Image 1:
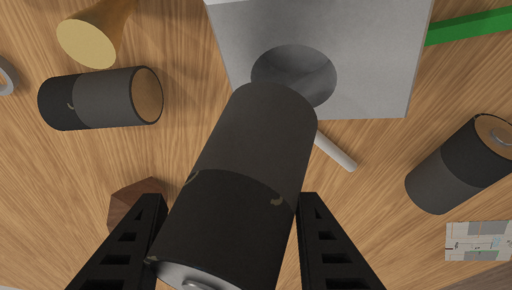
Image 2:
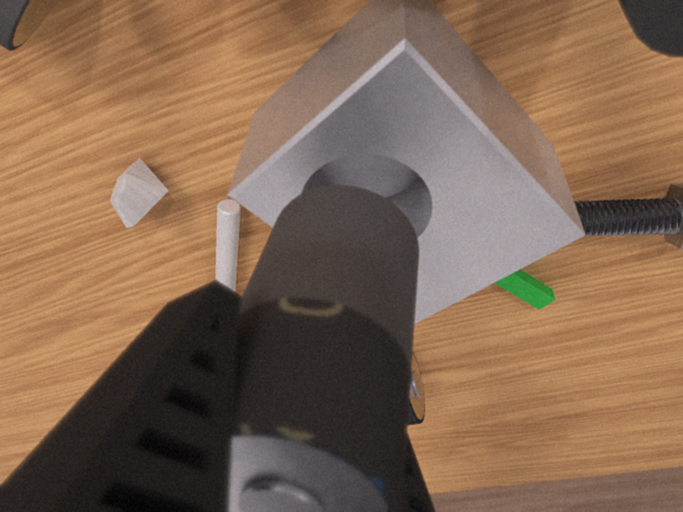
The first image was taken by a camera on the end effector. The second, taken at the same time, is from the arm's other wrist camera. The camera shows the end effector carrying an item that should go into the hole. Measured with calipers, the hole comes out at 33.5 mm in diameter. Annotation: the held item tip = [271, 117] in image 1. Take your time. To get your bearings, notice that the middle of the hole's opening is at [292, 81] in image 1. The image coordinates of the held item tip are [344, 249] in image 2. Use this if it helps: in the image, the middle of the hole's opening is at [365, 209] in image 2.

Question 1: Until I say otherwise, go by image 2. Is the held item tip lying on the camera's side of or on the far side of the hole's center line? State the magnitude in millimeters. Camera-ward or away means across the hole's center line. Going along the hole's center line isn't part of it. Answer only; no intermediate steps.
4.5 mm to the camera's side
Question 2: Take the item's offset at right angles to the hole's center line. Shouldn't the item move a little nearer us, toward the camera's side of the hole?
No
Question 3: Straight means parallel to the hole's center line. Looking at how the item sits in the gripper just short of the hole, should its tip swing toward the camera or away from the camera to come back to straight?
Its tip should swing 8° toward the camera.
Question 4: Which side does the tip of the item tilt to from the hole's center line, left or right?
Right
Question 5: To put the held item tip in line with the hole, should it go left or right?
Right
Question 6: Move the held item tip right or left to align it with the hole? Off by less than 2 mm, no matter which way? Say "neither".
Right
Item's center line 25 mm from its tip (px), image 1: [250, 172]
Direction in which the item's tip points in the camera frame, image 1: [0.31, -0.74, 0.60]
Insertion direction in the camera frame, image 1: [0.14, -0.77, 0.62]
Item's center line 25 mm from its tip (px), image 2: [325, 325]
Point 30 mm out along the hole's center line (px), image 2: [360, 299]
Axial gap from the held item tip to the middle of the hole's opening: 19.6 mm
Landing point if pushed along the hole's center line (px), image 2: [349, 194]
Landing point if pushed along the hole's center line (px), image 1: [277, 81]
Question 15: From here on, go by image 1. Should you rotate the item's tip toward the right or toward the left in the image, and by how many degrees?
Toward the left, 10°
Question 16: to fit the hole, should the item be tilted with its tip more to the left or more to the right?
left
